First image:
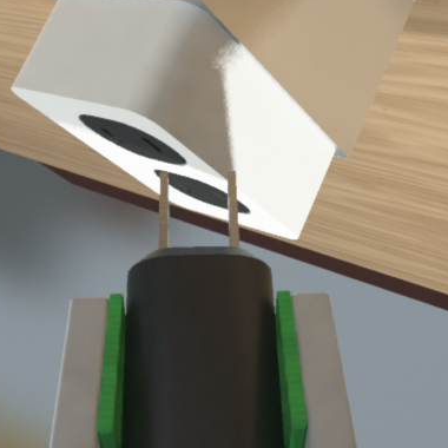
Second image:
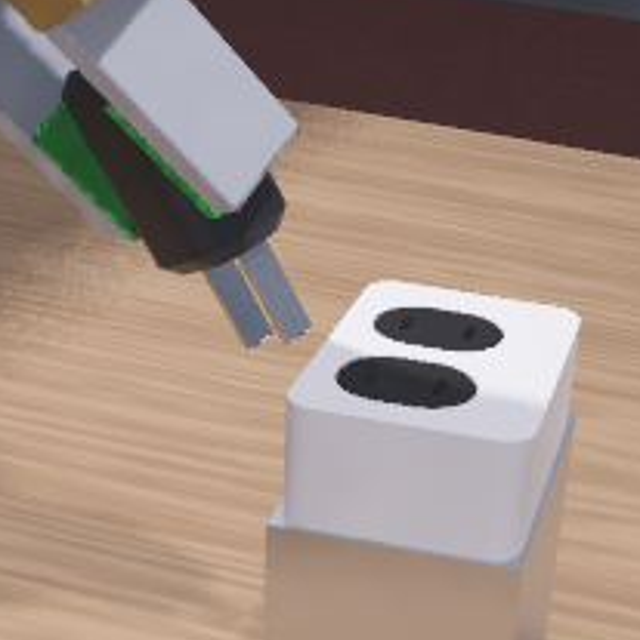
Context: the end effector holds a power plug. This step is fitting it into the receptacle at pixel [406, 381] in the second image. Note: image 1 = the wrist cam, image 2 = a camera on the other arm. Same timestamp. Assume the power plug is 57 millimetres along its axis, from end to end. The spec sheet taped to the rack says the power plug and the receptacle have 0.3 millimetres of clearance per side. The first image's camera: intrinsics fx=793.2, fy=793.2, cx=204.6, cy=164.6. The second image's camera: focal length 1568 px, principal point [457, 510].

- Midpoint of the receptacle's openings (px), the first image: [132, 140]
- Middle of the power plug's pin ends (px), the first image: [197, 178]
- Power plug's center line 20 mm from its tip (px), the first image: [199, 275]
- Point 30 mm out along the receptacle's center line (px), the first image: [69, 269]
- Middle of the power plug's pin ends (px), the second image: [279, 339]
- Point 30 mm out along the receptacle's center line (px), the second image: [419, 223]
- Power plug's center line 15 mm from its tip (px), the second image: [239, 267]
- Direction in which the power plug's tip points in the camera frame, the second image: [0.44, 0.82, 0.36]
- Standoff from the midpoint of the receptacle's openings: 5.1 mm
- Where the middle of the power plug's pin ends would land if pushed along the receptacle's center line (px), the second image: [278, 365]
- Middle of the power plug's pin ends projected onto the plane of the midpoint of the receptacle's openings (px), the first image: [208, 155]
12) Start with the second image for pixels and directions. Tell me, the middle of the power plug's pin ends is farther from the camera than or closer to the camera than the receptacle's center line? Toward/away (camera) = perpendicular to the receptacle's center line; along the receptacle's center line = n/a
Farther
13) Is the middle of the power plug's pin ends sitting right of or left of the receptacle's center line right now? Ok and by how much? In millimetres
23.5 mm left
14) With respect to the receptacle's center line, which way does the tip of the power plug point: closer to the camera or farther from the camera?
Closer
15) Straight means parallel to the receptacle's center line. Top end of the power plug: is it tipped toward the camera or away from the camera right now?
away
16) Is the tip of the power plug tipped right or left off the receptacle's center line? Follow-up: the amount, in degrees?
31° right
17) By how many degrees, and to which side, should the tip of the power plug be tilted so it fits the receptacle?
31° to the left
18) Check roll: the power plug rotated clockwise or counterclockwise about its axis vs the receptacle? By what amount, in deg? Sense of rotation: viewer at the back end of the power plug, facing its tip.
32° clockwise
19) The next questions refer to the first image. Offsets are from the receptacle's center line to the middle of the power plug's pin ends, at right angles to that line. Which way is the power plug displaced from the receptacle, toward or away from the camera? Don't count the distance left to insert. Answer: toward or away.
toward
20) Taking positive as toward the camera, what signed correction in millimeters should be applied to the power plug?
-18.3 mm
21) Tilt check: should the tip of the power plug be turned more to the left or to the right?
right
